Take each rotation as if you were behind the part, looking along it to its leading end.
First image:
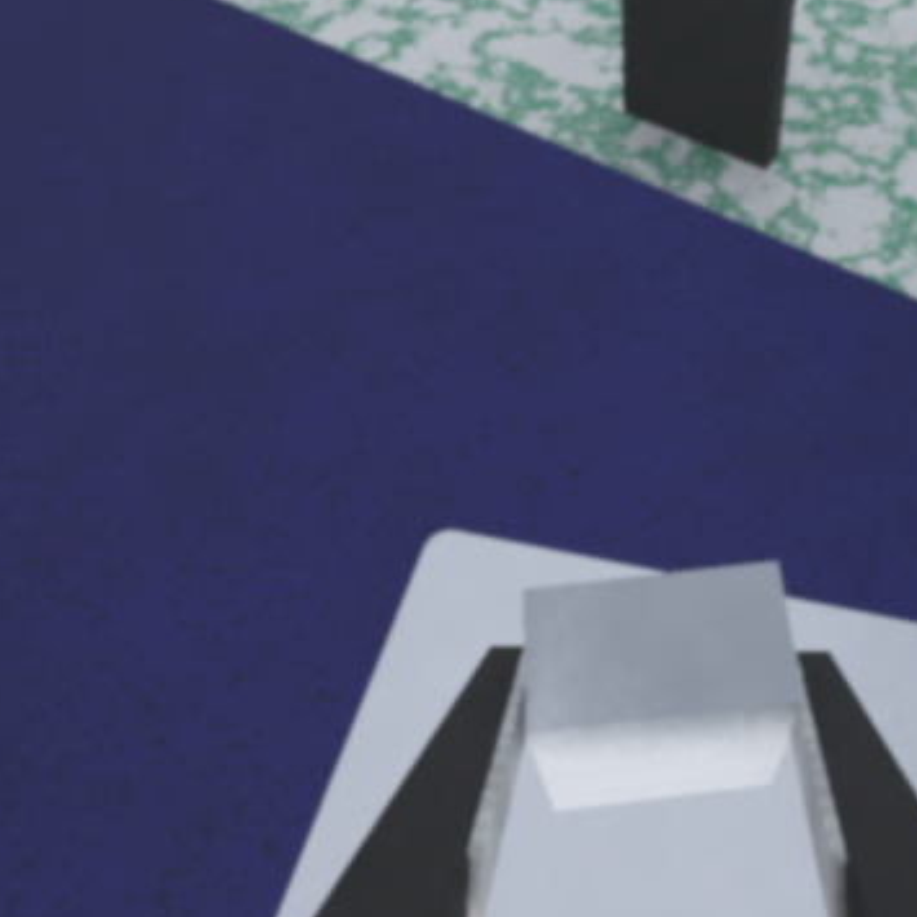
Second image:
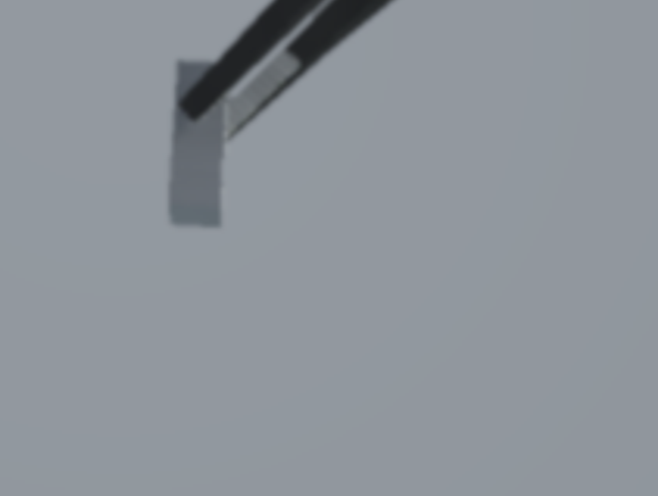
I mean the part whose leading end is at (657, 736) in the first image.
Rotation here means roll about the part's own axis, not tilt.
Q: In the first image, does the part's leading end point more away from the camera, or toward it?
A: Away
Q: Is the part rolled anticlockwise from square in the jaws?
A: Yes
